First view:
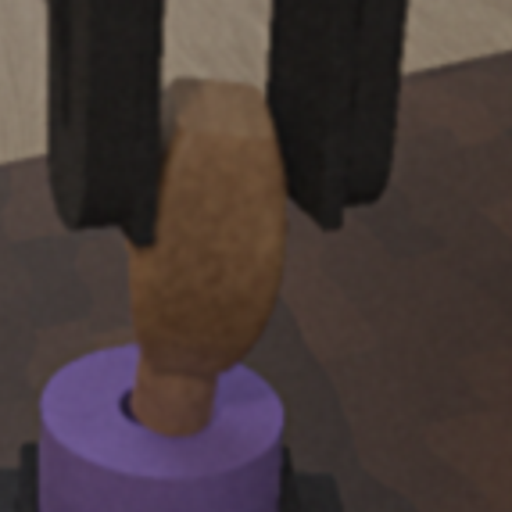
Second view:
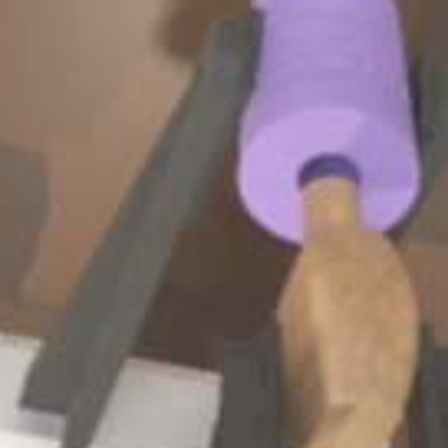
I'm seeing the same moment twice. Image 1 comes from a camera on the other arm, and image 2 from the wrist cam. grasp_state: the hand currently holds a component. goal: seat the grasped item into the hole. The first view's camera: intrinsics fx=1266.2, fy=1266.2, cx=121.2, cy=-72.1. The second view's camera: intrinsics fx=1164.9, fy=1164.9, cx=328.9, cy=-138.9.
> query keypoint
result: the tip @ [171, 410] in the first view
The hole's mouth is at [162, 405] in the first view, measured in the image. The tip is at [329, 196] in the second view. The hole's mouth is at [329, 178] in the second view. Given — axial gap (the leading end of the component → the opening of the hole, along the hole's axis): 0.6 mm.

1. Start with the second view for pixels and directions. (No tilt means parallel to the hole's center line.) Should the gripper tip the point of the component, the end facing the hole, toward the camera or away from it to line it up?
Away from it
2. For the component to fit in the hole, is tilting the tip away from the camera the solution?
Yes
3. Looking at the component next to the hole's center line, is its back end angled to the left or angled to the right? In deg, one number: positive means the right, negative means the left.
3
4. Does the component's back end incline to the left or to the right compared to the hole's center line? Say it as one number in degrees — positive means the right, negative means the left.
3
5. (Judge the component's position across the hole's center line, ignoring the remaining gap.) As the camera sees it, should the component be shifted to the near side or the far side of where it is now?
the near side
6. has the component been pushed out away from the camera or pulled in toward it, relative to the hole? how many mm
pushed out away from the camera, 2.0 mm
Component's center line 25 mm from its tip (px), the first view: [215, 140]
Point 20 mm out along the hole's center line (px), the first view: [172, 181]
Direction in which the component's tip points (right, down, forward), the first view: [-0.13, 0.95, 0.29]
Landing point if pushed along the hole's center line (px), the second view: [329, 192]
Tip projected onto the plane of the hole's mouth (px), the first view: [170, 417]
